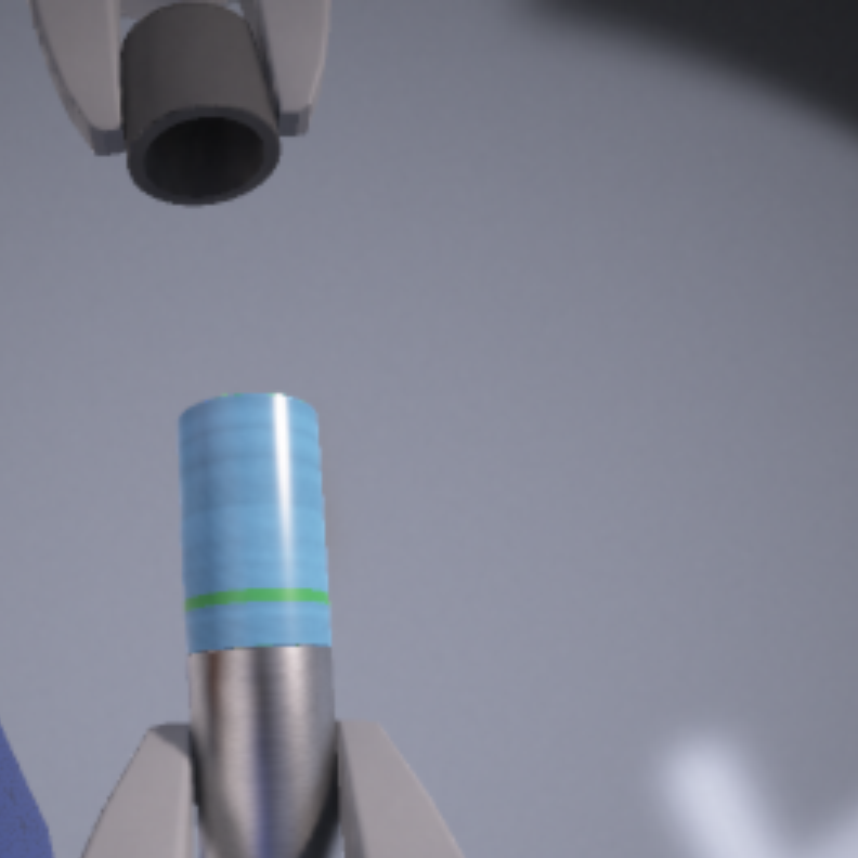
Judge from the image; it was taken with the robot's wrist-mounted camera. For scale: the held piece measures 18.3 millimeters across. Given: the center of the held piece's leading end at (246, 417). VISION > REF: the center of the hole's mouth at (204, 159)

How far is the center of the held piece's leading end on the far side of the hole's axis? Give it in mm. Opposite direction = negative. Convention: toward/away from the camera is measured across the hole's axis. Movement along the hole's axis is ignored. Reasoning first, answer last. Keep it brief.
Tip at (246, 417), hole at (204, 159)
Gap along the axis ≈ 58.7 mm
Pushed straight in, it lands at (203, 130)
Its miss has a component of 29.0 px to the near side
Scale that way ≈ 3.92 px/mm
Offset = 29.0 / 3.92 = 7.4 mm
So: -7.4
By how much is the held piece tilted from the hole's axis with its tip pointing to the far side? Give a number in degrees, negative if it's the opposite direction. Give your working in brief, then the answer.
If it were straight, the held piece would be seen about 64° from end-on
It's seen about 68° from end-on
Its rear end leans 68 - 64 = 4° to the far side, so its tip points to the near side
So: -4
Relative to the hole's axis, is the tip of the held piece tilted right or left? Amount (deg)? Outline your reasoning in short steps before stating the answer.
Tip at (246, 417)
50 mm back along its center line: (267, 799)
If it were straight, that would be at (303, 799)
The difference has a component of 36.1 px left
At about 8.03 px/mm, that's 36.1 / 8.03 = 4.5 mm
Its rear end leans asin(4.5 / 50) = 5° that way, so its tip points right
So: 5° right
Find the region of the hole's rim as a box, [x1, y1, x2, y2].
[143, 116, 264, 197]
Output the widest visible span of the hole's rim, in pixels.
122
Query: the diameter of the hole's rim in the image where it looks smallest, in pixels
79
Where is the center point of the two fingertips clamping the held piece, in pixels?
(264, 737)
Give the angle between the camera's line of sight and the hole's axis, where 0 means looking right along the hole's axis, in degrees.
43
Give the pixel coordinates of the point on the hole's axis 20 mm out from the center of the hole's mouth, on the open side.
(216, 237)
